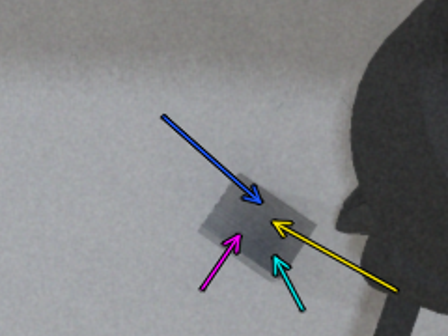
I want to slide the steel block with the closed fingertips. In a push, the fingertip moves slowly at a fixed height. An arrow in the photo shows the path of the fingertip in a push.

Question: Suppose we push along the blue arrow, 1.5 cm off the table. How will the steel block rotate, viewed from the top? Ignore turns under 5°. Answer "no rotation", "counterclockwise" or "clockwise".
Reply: clockwise
